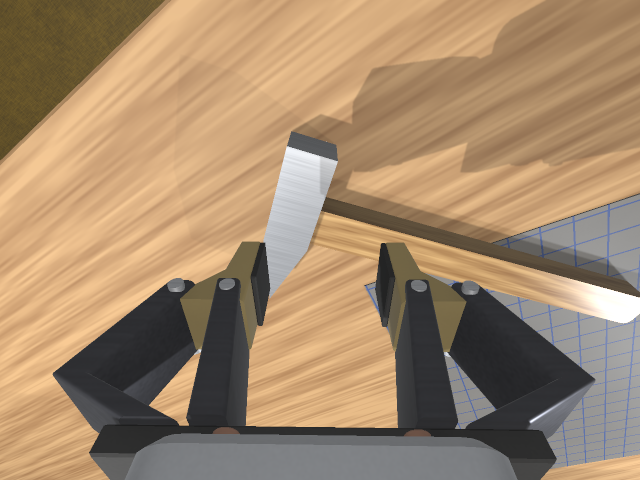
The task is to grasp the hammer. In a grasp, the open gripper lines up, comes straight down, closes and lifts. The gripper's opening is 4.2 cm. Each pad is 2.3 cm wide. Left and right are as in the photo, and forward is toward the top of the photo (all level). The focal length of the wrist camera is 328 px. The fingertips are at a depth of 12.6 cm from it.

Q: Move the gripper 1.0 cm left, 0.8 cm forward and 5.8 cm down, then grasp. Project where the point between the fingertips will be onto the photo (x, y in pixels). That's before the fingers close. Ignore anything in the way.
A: (304, 184)

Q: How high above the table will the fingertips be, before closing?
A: 1.5 cm

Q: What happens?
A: It's held firmly, and lifts cleanly.

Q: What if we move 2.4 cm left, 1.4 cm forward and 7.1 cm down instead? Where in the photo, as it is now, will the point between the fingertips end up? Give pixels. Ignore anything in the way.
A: (279, 164)

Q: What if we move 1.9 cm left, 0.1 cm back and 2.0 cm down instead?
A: (278, 239)

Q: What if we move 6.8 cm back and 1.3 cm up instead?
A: (321, 397)
